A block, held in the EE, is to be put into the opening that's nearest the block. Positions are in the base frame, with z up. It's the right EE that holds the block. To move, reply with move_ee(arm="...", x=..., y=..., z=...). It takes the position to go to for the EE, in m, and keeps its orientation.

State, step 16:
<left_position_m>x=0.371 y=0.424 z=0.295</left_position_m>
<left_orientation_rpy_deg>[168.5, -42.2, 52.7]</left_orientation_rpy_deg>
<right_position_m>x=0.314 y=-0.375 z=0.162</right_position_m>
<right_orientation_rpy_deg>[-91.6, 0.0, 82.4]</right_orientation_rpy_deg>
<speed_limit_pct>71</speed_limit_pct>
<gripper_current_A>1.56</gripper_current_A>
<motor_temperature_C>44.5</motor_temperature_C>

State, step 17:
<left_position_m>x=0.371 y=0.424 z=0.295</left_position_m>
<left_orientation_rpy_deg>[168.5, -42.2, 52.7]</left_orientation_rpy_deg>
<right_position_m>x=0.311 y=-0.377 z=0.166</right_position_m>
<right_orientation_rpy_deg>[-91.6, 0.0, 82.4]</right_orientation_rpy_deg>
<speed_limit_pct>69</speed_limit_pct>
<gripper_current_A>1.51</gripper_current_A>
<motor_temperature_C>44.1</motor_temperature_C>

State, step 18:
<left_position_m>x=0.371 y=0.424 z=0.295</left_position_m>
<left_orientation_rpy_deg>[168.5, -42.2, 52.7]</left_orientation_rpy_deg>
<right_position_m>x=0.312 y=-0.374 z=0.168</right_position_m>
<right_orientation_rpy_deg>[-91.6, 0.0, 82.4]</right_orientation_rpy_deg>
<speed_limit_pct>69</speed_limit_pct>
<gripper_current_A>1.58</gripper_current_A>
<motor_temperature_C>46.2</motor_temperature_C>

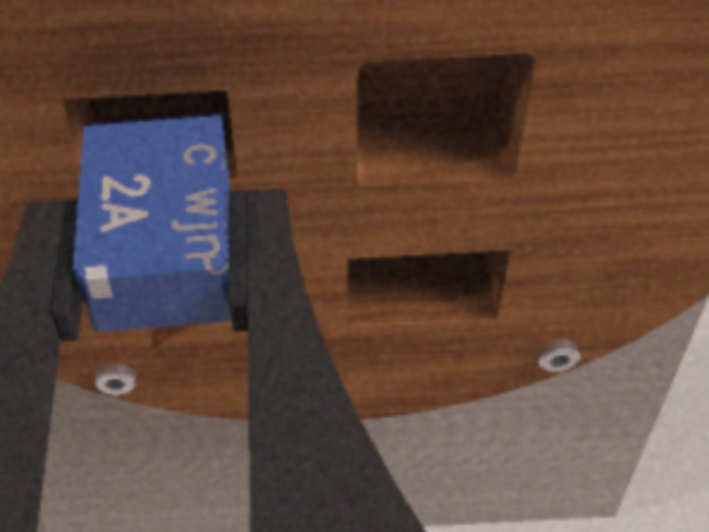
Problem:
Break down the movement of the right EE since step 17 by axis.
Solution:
x=0.001 y=0.003 z=0.002
